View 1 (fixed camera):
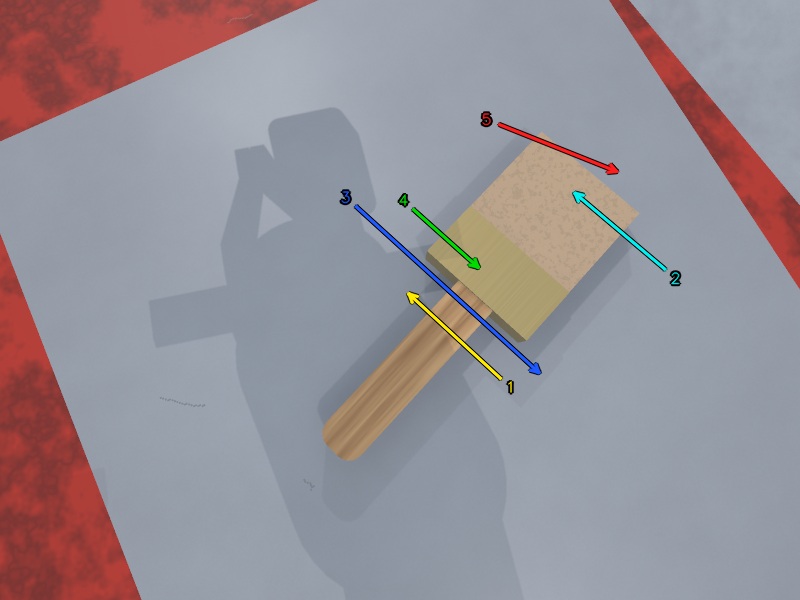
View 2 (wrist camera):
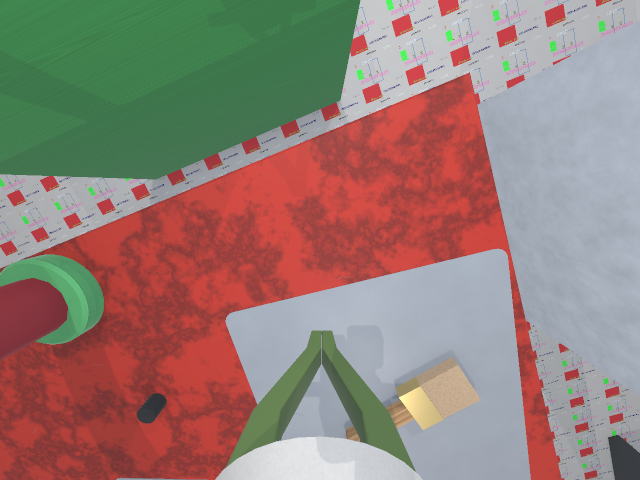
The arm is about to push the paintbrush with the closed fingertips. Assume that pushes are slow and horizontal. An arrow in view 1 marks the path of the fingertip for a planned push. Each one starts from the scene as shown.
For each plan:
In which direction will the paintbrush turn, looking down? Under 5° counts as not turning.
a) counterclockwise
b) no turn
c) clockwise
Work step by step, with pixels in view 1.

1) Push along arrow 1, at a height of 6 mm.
Center of mass: (488, 281)
Path: (500, 378) to (409, 294)
Looking along the push, its line passes 26 mm left of the center of mass.
Pushing on the left turns it clockwise.
Answer: c

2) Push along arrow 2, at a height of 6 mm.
Center of mass: (488, 281)
Path: (665, 269) to (574, 193)
Looking along the push, its line passes 54 mm right of the center of mass.
Pushing on the right turns it counterclockwise.
Answer: a

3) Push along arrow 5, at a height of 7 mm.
Center of mass: (488, 281)
Path: (499, 124) to (616, 171)
Looking along the push, its line passes 66 mm left of the center of mass.
Pushing on the left turns it clockwise.
Answer: c
